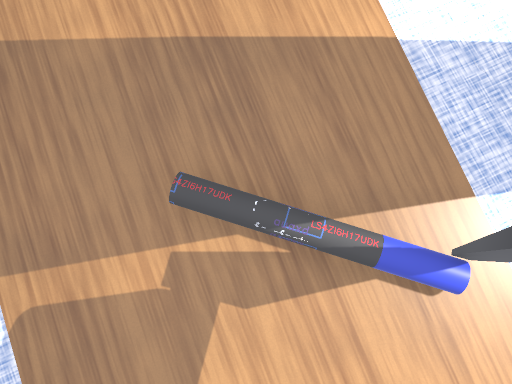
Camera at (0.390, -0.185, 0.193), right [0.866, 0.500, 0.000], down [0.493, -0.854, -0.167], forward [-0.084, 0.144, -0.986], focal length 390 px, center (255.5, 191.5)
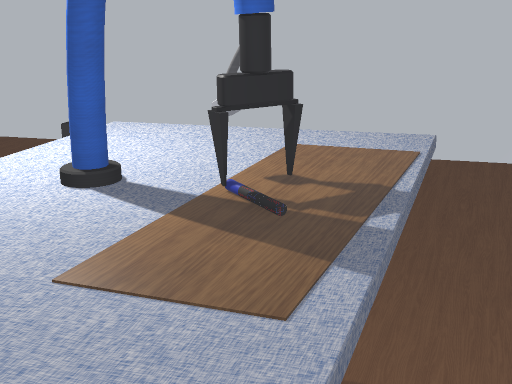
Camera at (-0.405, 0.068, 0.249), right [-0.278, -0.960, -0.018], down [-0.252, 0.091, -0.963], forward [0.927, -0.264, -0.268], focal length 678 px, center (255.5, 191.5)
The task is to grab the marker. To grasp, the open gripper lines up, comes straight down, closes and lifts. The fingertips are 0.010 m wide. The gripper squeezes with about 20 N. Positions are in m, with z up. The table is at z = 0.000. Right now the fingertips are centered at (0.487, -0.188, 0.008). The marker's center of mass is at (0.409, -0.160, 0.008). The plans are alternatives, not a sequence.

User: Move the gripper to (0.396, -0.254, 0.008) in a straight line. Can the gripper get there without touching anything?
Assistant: No.

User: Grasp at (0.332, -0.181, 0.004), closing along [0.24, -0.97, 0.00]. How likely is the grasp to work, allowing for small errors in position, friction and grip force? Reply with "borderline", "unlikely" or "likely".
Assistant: unlikely

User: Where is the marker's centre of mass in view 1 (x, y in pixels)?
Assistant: (316, 231)

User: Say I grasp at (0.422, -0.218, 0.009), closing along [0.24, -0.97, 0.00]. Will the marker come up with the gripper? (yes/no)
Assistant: no

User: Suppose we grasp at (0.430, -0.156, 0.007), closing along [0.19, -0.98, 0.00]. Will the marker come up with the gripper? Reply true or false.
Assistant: true
